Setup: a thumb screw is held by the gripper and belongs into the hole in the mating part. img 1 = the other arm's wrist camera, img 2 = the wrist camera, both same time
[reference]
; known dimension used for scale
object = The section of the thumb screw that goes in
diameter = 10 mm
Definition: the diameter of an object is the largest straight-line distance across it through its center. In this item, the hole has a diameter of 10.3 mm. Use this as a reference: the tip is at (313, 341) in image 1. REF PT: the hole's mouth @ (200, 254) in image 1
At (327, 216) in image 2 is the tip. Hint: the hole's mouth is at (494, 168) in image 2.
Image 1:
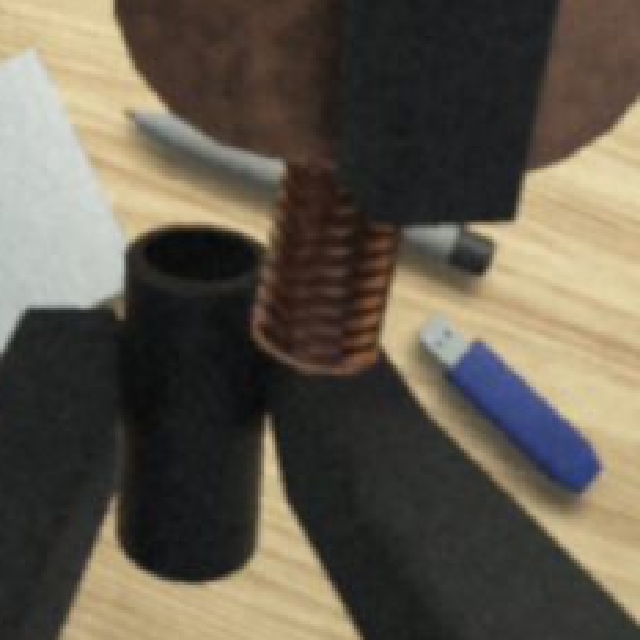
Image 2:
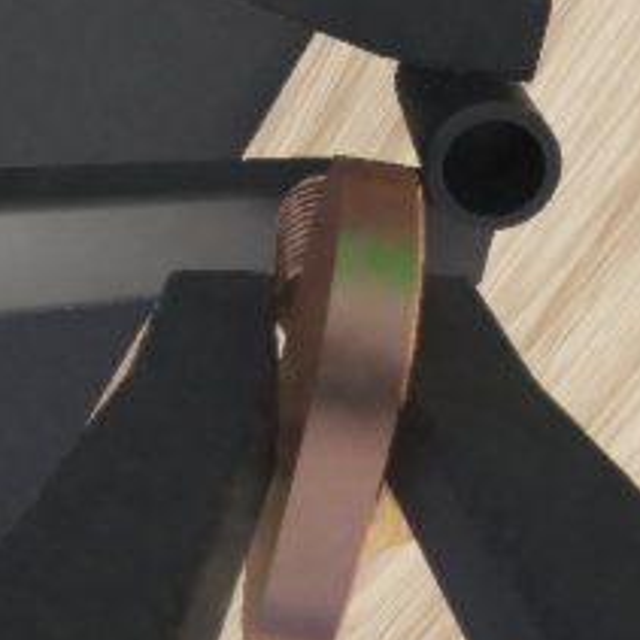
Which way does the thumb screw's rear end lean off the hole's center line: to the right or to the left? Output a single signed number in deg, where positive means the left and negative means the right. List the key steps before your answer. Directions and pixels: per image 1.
Tip at (313, 341)
10 mm back along its center line: (337, 224)
If it were straight, that would be at (322, 221)
The difference has a component of 14.7 px to the right
At about 13.58 px/mm, that's 14.7 / 13.58 = 1.1 mm
Its rear end leans asin(1.1 / 10) = 6° that way, so its tip points to the left
Answer: -6
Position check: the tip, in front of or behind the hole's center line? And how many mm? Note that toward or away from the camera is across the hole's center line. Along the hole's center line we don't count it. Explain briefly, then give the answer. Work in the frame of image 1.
Image 1: tip at (313, 341), hole at (200, 254)
Image 2: tip at (327, 216), hole at (494, 168)
Let g be the gap along the axis, d the offset away from image 1's camera, and s the offset to the right in image 1
s ≈ 9.7 mm
In image 1 it looks -6.0 mm out along the axis: 0.89 g + 0.45 d - 0.02 s = -6.0
In image 2 it looks -16.9 mm across the axis (right is positive): 0.7 d - 0.71 s = -16.9
Solving: g = 0.7 mm, d = -14.3 mm
Answer: in front, 14.3 mm
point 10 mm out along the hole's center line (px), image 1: (205, 150)
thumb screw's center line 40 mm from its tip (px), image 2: (326, 496)
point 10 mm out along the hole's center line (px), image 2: (514, 209)
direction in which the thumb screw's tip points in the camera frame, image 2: [0.05, -0.33, 0.94]
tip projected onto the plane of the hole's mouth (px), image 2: (327, 213)
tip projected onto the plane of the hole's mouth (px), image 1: (312, 349)
